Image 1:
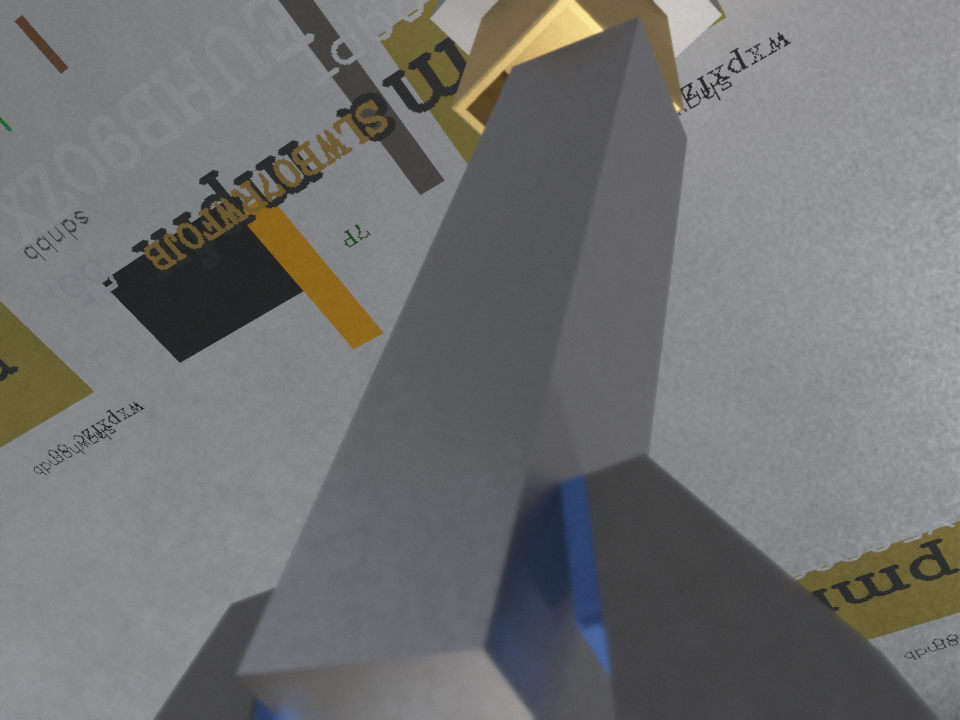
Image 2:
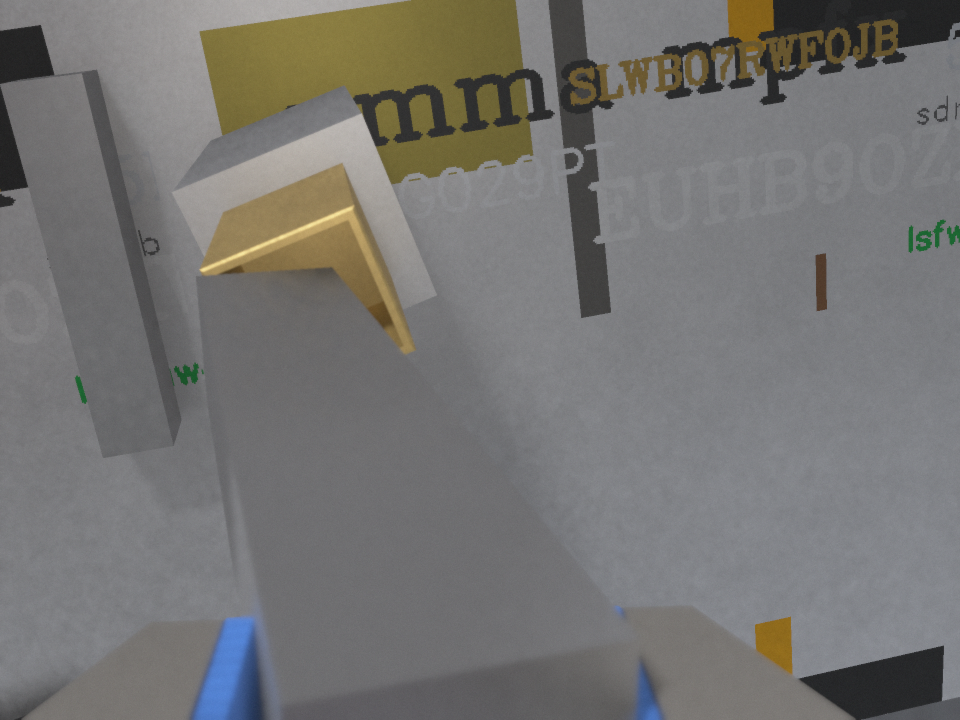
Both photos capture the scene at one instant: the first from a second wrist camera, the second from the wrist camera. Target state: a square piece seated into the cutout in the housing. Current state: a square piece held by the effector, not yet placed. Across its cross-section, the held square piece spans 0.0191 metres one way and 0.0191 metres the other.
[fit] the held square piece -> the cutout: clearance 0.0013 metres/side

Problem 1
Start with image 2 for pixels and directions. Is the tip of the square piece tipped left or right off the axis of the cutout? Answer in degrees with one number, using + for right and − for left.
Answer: -8

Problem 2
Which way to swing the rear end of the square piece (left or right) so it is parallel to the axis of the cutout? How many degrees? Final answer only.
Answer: 8° left

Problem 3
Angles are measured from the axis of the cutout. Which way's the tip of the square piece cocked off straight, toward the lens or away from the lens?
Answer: Away

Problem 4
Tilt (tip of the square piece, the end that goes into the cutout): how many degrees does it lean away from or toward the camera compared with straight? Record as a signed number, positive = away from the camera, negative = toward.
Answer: 2°

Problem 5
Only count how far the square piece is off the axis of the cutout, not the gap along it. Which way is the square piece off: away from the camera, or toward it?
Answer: away

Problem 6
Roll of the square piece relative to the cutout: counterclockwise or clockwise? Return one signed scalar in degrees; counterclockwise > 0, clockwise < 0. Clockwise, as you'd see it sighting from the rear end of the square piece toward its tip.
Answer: -21

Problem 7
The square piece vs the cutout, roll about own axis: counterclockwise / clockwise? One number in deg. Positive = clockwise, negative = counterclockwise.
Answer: +21

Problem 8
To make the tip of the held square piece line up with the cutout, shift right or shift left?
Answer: right

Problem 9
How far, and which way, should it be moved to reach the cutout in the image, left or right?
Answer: 6.0 mm right
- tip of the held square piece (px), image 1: (600, 102)
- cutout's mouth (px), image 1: (565, 109)
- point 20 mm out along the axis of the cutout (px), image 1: (561, 163)
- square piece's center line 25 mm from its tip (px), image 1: (575, 191)
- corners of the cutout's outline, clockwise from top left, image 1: (567, 5), (668, 108), (564, 201), (465, 109)
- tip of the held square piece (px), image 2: (269, 336)
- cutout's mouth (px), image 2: (311, 311)
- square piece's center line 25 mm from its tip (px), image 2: (291, 389)
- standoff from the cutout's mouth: 7.2 mm
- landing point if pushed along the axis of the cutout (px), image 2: (271, 321)
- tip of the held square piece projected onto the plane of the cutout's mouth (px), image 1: (600, 85)

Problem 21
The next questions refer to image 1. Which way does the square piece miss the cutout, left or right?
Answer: right

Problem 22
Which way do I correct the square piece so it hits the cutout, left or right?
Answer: left

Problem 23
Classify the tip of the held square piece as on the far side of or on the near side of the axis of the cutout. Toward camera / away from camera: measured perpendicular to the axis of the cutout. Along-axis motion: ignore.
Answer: near side
